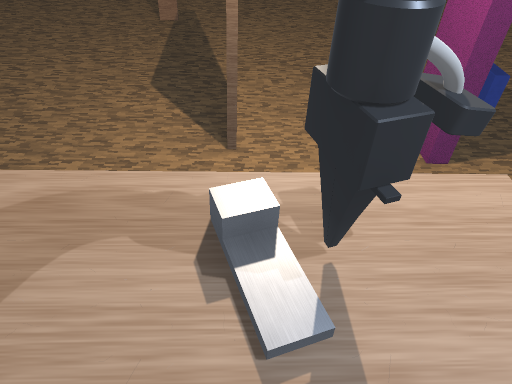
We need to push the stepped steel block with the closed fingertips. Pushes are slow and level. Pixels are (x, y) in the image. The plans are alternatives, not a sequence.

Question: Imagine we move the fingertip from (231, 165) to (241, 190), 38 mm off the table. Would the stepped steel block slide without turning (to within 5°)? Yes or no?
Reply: Yes

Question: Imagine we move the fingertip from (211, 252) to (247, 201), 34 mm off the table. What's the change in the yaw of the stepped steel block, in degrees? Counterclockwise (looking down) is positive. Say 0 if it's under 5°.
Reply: -22

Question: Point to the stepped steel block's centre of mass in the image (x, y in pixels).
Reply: (256, 243)

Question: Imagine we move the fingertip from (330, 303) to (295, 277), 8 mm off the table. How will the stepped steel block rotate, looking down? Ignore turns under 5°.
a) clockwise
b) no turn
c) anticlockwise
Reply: a

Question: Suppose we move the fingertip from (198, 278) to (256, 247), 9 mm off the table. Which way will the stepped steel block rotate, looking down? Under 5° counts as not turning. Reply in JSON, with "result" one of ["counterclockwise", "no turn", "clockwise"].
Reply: {"result": "no turn"}

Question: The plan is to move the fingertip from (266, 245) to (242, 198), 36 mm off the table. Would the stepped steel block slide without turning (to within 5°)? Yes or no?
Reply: Yes
